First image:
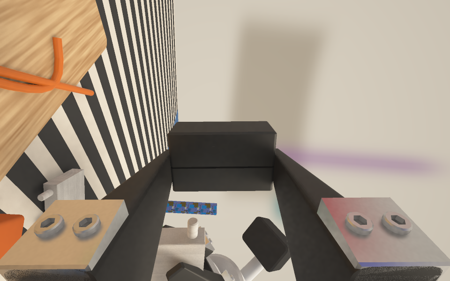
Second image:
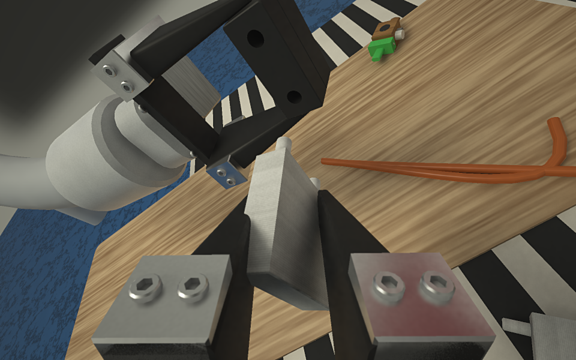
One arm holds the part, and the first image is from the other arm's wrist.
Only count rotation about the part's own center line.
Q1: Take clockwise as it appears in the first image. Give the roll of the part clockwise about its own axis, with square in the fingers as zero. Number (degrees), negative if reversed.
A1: +28

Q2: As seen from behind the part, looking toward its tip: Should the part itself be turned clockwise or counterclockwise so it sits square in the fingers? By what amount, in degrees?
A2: 28 deg clockwise

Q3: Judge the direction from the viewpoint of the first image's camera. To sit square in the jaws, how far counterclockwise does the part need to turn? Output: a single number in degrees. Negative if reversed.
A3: +28
